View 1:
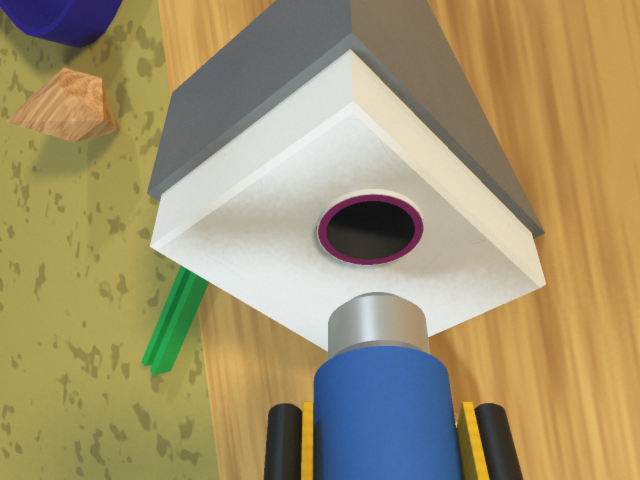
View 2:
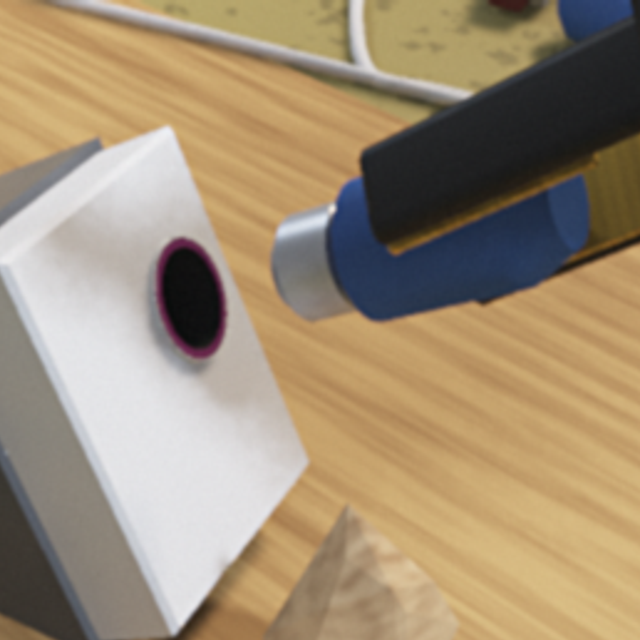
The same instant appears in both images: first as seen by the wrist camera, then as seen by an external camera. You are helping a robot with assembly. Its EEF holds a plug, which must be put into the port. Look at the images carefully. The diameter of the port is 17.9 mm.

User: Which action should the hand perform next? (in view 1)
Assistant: It's lined up and straight, so slide it straight in.
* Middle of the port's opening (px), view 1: (370,231)
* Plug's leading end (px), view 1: (375,311)
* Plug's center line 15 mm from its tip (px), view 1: (381,386)
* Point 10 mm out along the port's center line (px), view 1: (373,270)
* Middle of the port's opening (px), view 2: (192,298)
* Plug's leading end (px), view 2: (290,271)
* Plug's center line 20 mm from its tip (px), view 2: (405,241)
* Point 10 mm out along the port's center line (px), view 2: (241,285)
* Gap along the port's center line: 19.5 mm
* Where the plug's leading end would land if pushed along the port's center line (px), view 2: (192,298)
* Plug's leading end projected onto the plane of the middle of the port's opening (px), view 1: (370,231)
